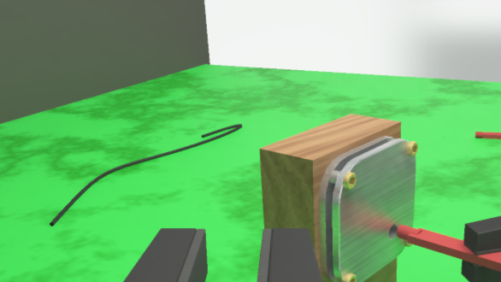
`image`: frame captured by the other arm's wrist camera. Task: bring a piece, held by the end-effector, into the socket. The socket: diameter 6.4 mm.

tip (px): [400, 231]
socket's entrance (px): [393, 231]
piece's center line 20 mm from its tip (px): [443, 244]
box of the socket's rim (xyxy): [389, 224, 397, 239]
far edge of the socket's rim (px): [396, 232]
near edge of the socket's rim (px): [389, 230]
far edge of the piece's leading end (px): [403, 232]
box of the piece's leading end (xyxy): [396, 224, 404, 237]
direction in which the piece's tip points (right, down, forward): [-0.75, -0.23, 0.62]
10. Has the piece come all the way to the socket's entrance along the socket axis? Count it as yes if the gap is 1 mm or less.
yes
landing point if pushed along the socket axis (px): [400, 231]
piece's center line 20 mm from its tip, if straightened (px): [443, 243]
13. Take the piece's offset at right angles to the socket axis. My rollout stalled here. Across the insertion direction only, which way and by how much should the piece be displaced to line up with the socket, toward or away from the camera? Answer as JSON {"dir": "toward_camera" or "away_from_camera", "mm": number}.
{"dir": "toward_camera", "mm": 5.9}
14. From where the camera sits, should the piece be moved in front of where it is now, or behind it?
in front
